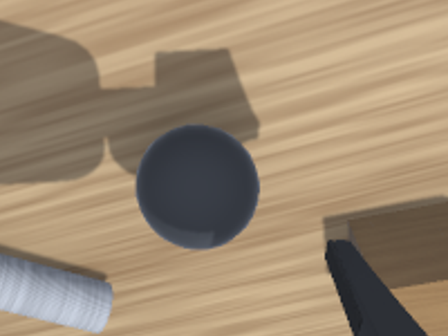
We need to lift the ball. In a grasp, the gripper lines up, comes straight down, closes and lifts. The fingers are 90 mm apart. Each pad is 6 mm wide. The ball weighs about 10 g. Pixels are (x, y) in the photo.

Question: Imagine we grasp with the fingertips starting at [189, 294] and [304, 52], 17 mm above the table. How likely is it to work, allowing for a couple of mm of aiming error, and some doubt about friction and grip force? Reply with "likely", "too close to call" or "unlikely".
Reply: too close to call
